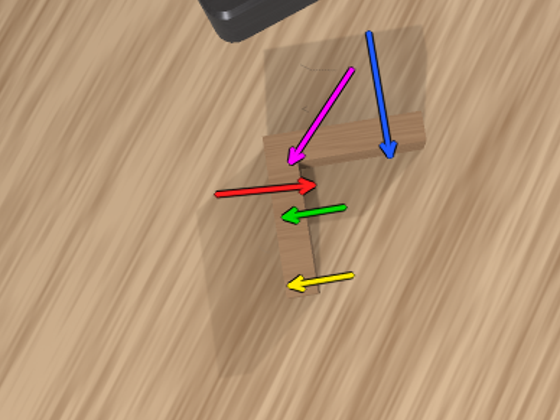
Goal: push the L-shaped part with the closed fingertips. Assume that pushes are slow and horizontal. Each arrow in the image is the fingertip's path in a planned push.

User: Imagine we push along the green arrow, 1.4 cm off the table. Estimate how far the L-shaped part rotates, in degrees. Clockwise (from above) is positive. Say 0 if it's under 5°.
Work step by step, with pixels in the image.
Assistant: The push goes from (344, 207) to (284, 217).
In the image, it goes mostly left.
The center of mass is at (322, 182).
The push's line passes below the center of mass.
Pushing left, below the center of mass, turns it clockwise.
Answer: 8
